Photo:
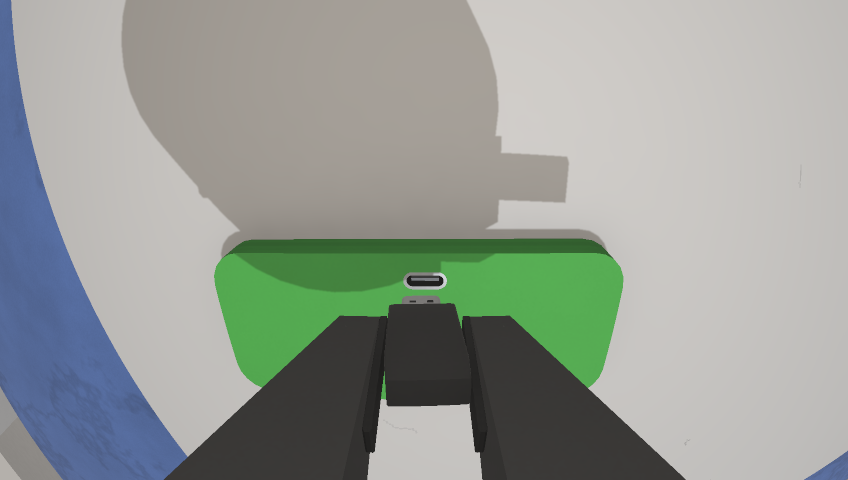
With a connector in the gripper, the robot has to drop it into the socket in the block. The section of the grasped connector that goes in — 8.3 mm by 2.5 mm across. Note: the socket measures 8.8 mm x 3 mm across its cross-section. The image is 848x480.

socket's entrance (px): (425, 280)
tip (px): (420, 300)
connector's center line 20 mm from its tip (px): (424, 347)
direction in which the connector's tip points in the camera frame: [-0.04, -0.27, 0.96]
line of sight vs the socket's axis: 27 degrees
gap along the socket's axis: 9 mm
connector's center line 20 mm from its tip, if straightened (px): (415, 356)
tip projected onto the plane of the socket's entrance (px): (422, 282)
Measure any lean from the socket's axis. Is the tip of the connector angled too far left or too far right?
Too far left
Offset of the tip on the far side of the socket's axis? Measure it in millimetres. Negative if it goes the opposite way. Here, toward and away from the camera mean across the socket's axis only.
0
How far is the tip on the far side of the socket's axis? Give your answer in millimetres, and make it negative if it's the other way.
0
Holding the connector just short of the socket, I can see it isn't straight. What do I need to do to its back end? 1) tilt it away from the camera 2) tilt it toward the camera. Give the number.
1
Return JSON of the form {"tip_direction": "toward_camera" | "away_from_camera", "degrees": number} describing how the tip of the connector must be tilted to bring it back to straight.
{"tip_direction": "toward_camera", "degrees": 6}
